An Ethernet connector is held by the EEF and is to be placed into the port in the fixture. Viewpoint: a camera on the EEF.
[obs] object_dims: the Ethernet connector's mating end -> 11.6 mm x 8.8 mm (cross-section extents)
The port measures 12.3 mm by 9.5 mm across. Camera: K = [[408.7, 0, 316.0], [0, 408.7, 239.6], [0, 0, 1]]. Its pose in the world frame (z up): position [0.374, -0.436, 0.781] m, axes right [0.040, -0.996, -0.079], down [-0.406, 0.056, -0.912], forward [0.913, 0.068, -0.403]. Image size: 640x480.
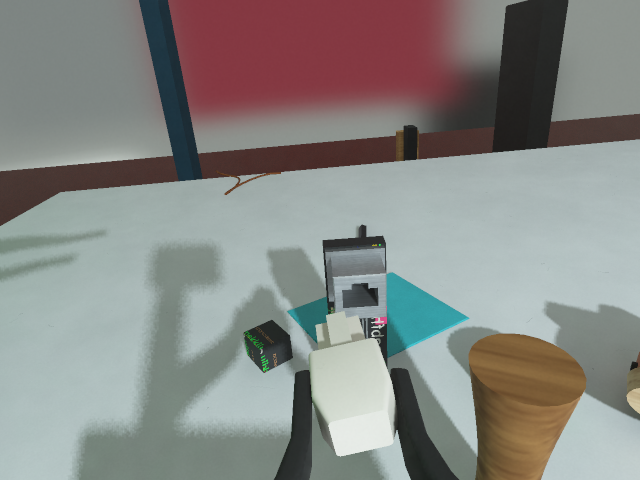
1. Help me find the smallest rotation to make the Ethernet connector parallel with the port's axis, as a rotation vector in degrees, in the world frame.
[0, -3, -4]
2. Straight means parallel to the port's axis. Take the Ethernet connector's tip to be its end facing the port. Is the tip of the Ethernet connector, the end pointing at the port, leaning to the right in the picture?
No
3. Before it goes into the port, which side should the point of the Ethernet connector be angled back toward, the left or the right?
It should be angled back toward the right.
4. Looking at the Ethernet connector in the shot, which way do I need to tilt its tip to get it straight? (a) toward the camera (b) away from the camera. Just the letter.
a
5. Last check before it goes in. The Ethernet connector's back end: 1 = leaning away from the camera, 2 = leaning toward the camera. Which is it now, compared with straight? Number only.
2
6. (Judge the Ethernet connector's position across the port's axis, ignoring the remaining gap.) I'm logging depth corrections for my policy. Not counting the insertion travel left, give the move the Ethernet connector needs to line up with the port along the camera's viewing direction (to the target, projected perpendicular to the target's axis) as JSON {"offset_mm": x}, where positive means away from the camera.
{"offset_mm": 10.0}
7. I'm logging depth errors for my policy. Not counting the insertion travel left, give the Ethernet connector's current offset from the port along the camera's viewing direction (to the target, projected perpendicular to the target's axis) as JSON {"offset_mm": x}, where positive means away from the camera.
{"offset_mm": -10.0}
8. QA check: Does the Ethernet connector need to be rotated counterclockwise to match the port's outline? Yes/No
No
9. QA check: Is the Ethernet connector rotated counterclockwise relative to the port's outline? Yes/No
Yes
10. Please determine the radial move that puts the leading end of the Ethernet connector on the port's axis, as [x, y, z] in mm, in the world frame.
[0.4, -8.5, -9.4]
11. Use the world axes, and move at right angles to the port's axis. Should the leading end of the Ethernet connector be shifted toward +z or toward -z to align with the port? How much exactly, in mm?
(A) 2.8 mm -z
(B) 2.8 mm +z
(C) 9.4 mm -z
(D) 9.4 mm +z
C
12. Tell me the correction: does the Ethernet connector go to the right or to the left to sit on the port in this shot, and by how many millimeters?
To the right, 7.7 millimeters
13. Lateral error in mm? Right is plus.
-7.7 mm
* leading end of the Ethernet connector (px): (339, 329)
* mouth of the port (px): (360, 298)
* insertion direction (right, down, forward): [0.00, -0.40, 0.91]
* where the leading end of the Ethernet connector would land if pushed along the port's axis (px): (334, 275)
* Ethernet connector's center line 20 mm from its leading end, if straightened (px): (343, 383)
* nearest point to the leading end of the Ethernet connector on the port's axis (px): (371, 355)
